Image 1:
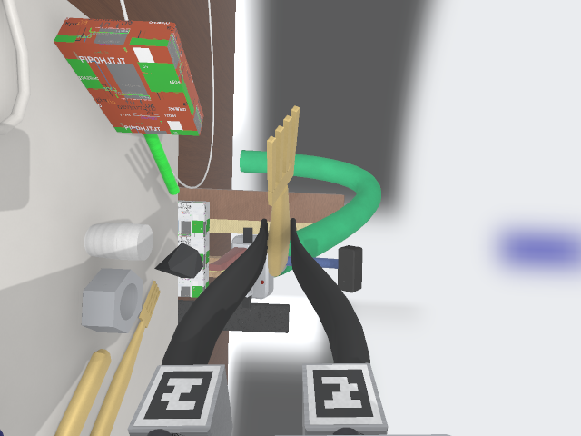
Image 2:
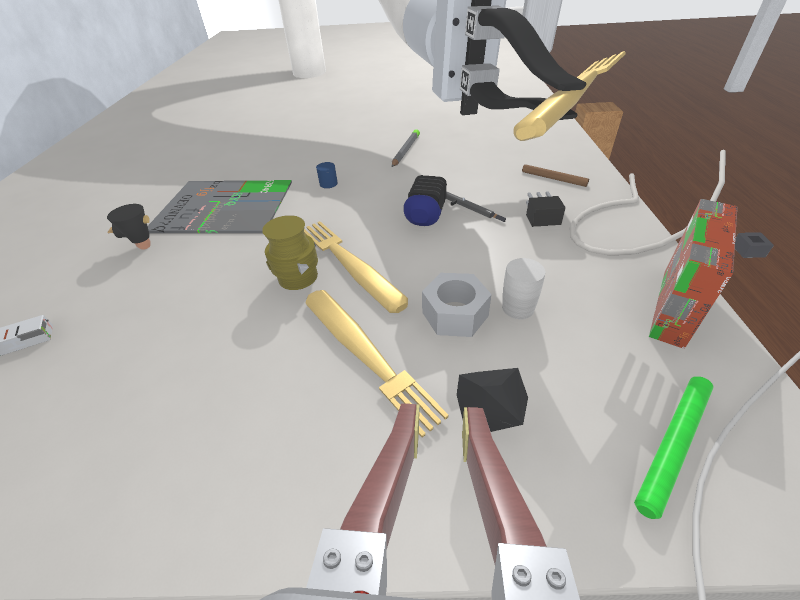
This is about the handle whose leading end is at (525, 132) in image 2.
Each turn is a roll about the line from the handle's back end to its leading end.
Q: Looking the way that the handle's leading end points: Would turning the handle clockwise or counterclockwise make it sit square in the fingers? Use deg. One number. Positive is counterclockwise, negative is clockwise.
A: 29
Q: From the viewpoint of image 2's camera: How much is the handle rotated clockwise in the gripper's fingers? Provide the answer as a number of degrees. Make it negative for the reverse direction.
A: -29
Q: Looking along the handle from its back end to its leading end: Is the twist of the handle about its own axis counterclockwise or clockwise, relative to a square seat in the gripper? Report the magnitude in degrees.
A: Clockwise, 29°
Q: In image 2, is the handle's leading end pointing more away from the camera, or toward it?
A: Toward
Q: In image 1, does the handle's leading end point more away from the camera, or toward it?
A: Away
